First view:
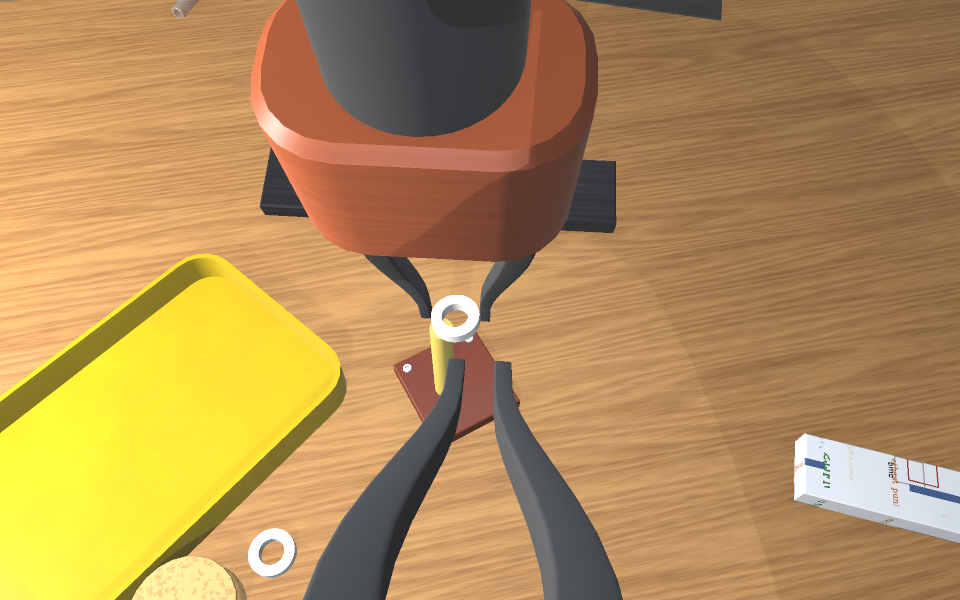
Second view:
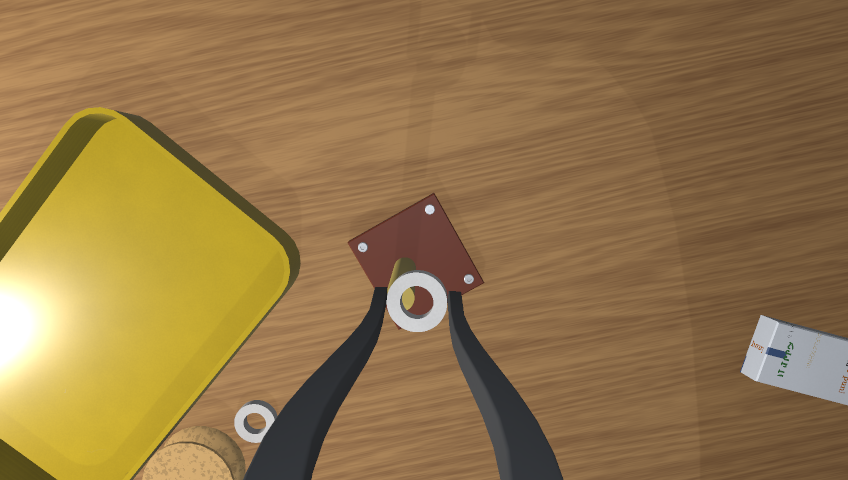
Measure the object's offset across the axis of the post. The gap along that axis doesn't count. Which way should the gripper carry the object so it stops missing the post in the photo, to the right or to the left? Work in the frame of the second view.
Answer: It should carry it to the left.
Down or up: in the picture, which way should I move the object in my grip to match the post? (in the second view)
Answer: down
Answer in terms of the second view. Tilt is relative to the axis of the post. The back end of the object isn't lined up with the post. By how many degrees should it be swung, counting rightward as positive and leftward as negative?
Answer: +6°
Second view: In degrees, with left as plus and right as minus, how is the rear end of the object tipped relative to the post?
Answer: +6°
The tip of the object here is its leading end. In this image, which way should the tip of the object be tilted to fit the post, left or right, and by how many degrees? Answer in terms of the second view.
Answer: Left, 6 degrees
